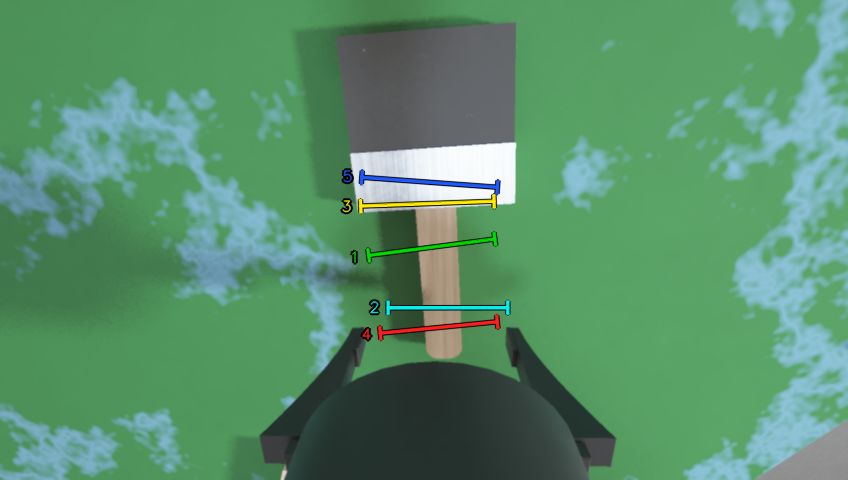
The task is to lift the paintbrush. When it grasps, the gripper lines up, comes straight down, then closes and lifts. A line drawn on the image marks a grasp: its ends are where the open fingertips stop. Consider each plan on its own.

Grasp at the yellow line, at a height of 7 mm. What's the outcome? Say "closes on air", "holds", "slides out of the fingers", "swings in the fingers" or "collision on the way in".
collision on the way in

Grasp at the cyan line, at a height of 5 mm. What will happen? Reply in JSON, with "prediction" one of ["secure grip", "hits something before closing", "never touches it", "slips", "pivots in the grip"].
{"prediction": "secure grip"}

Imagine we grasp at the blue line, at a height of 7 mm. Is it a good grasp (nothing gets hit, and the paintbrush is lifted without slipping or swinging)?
No.
